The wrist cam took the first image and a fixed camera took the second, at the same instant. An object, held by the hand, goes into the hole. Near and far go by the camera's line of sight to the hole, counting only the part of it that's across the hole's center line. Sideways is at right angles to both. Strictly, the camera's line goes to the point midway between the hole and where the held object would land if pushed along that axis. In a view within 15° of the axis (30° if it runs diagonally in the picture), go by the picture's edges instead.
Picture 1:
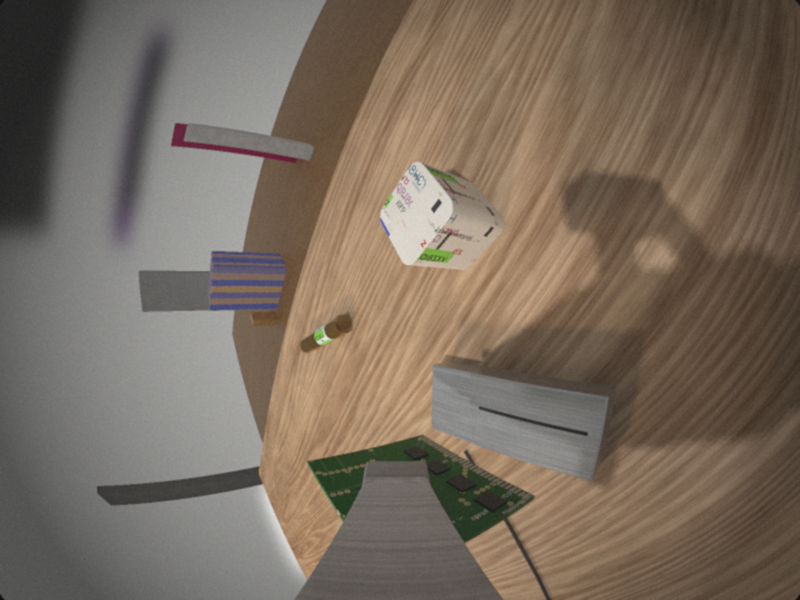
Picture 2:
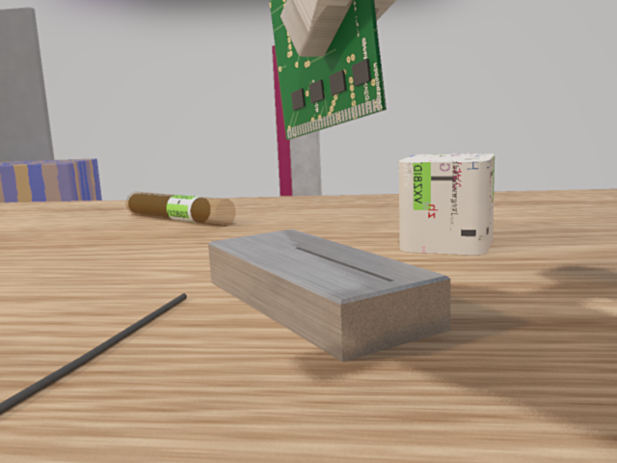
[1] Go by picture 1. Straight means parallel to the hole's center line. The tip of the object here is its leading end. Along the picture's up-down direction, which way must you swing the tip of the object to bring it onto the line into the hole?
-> Upward
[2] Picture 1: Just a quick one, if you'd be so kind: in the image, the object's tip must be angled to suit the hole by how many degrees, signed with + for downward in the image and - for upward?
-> -7°
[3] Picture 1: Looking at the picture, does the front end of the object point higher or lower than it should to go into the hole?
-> lower
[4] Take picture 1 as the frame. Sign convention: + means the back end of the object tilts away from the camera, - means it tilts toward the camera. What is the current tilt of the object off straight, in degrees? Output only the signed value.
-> +6
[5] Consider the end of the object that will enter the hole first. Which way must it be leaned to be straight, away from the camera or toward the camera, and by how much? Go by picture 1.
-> Away from the camera, 6°
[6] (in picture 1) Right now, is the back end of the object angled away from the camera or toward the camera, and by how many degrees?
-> Away from the camera, 6 degrees
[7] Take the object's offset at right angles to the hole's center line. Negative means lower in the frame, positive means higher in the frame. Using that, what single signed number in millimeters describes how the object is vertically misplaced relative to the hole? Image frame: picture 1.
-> -1.3 mm
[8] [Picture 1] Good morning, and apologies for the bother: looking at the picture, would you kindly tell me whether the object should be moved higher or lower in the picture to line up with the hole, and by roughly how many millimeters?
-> Higher, by 1.3 mm
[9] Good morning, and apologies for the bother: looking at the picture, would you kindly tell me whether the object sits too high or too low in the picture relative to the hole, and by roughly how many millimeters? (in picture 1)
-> Too low, by 1.3 mm
